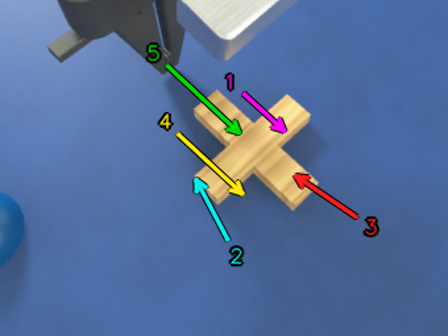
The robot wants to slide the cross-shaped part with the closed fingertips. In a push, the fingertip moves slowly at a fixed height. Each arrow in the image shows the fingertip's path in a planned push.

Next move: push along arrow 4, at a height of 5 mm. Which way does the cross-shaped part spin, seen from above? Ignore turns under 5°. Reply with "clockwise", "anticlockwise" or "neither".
anticlockwise
